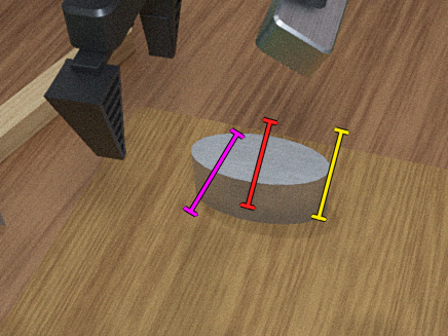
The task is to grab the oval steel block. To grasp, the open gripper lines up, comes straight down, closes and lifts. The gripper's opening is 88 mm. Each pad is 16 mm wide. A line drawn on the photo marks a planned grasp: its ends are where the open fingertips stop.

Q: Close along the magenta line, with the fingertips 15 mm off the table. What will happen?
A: It slips out of the fingers as they lift.
